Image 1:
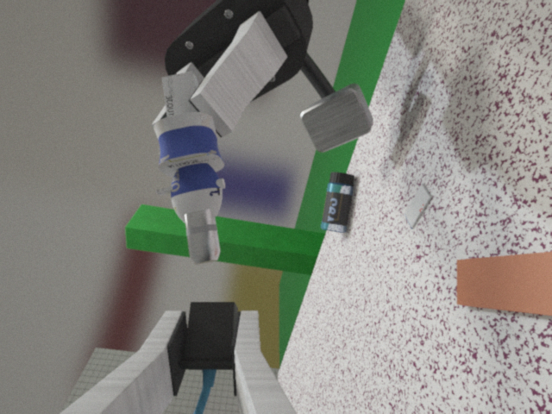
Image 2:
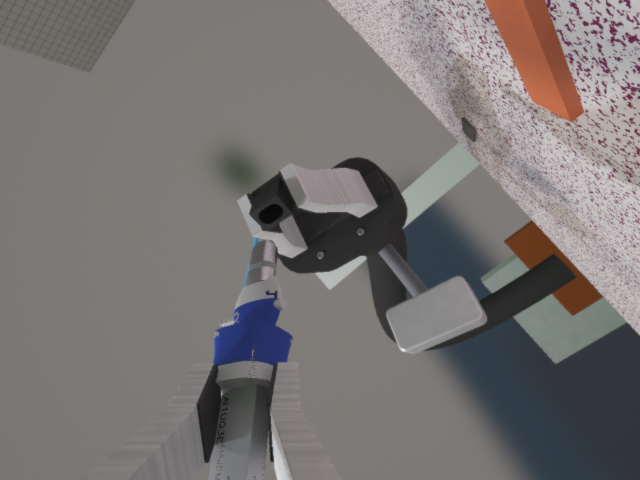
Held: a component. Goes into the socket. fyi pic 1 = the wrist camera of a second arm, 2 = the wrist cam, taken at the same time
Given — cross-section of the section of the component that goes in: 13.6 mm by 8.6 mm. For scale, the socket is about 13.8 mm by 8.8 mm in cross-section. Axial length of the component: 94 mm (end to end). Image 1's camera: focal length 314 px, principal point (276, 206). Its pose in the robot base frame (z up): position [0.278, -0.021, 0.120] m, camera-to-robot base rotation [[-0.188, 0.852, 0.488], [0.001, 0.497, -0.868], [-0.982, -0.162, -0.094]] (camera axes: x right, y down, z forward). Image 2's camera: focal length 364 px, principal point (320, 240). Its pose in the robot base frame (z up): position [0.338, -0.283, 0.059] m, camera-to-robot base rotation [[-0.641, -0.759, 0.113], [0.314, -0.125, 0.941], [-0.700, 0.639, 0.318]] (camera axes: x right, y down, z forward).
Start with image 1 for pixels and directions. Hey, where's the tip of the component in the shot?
(206, 262)
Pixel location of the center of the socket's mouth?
(215, 305)
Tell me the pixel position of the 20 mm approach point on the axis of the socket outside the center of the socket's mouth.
(219, 260)
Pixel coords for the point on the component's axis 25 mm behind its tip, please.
(198, 208)
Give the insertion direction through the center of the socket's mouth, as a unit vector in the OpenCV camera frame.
[0.00, 0.88, -0.47]
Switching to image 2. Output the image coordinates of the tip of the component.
(265, 244)
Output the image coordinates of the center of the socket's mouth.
(270, 214)
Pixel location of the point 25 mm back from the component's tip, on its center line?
(259, 291)
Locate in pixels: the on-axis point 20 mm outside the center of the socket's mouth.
(266, 236)
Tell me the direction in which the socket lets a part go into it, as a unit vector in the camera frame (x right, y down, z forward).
[0.00, -0.57, 0.82]
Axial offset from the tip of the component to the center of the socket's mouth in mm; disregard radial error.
18 mm
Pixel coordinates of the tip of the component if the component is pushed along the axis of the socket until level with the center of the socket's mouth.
(269, 224)
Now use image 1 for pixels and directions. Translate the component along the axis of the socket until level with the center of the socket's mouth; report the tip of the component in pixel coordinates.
(201, 303)
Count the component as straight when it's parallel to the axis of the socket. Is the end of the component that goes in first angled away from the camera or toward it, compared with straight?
away
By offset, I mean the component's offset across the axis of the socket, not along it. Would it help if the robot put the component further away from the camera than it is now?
Yes
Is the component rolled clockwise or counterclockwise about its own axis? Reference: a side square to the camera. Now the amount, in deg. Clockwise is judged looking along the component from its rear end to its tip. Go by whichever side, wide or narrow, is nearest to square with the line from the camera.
15 deg clockwise
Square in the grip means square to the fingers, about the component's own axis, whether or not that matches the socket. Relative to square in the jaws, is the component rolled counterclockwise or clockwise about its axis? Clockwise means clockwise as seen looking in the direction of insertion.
counterclockwise
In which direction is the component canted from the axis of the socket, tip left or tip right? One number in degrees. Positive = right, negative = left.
14
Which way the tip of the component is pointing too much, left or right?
It points too much to the right.
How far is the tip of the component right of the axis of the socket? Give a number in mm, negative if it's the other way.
-6
